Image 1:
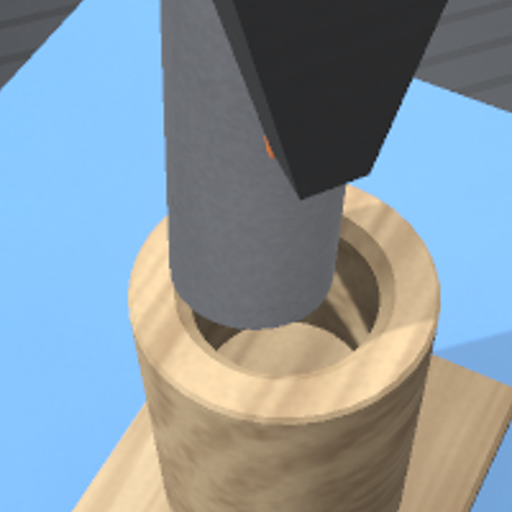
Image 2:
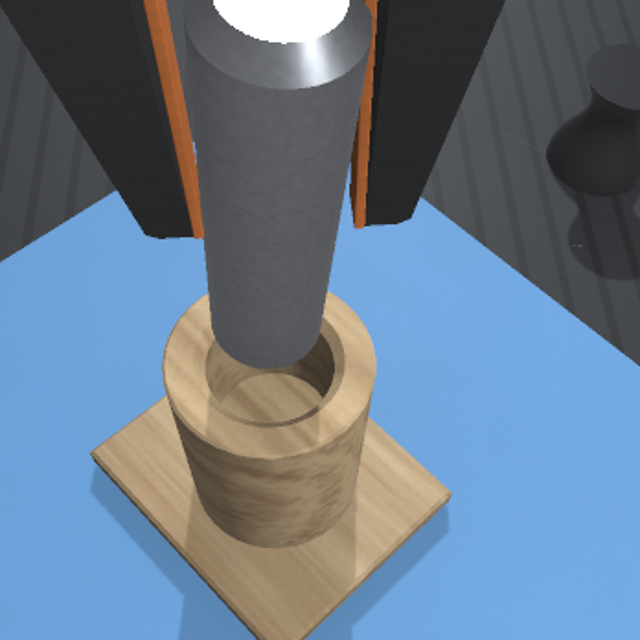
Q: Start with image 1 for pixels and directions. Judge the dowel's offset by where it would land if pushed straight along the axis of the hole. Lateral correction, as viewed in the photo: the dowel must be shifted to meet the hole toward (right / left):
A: Right
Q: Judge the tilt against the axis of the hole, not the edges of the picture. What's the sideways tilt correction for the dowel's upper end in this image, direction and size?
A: Left, 3°
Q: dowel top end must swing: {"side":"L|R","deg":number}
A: {"side":"L","deg":3}
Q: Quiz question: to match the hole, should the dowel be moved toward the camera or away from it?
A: Away from it
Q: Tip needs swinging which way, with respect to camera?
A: Away from the camera.
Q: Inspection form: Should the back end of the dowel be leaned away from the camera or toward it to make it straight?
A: The back end should be leaned 5° toward the camera.
